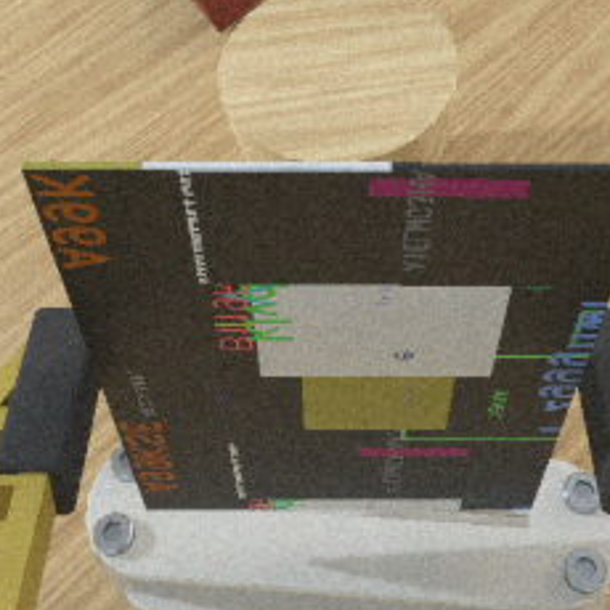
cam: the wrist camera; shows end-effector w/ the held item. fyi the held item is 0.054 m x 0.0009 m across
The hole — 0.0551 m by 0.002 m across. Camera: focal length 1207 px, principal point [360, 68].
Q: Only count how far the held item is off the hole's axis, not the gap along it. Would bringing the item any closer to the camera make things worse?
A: Yes

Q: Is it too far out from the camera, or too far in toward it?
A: Too far in toward the camera, 3.2 mm.

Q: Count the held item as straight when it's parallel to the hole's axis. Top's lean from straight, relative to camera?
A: 2° toward the camera.

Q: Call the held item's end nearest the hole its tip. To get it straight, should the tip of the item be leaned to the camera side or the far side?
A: Lean it 2° to the camera side.

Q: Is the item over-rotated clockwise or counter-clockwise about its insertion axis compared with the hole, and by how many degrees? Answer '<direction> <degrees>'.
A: counter-clockwise 6
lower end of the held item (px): [339, 507]
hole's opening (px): [341, 507]
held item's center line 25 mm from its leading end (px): [339, 439]
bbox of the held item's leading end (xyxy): [156, 504, 521, 510]
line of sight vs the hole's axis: 21°
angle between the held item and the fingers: 74°
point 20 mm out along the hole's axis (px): [331, 453]
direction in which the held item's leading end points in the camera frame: [-0.02, 0.62, 0.78]
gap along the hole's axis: 8.6 mm
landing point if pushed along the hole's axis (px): [343, 528]
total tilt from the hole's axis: 5°
